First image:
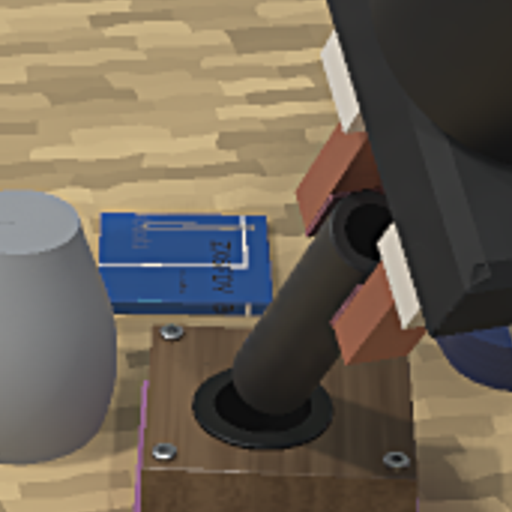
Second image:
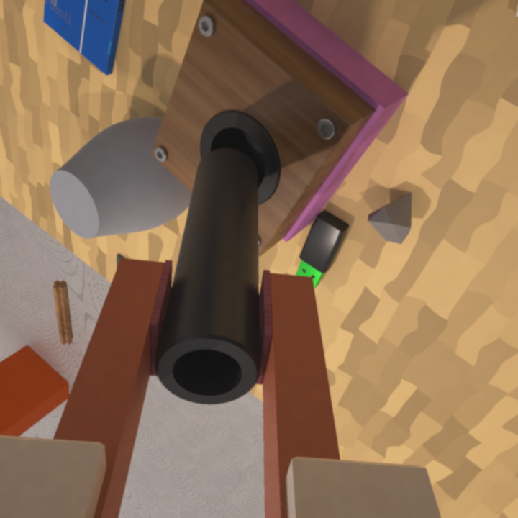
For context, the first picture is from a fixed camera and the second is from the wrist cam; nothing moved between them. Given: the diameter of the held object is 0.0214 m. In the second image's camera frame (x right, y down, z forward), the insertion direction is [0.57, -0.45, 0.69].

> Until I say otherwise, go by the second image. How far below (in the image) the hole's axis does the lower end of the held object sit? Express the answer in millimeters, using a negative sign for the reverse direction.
3
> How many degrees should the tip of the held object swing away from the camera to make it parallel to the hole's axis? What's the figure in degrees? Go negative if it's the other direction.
-28
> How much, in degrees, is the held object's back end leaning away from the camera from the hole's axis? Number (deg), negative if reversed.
-28
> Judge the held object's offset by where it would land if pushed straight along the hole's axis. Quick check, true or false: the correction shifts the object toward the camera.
False
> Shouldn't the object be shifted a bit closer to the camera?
No
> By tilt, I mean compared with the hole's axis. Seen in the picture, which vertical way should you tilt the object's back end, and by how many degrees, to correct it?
Up, 22°
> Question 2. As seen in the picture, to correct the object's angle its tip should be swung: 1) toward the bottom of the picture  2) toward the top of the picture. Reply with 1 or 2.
1
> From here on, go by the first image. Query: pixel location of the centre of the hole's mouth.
[263, 404]
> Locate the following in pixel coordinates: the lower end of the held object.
[272, 374]
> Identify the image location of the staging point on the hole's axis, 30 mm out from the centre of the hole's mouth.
[268, 306]
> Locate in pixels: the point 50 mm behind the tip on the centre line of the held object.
[327, 297]
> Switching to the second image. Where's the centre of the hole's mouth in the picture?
[236, 161]
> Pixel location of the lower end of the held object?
[227, 176]
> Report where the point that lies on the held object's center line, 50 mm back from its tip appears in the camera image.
[218, 262]
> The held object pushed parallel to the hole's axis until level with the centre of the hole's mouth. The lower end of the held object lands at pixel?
[247, 165]
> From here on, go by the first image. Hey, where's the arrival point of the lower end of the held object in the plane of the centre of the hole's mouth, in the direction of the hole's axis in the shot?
[270, 414]
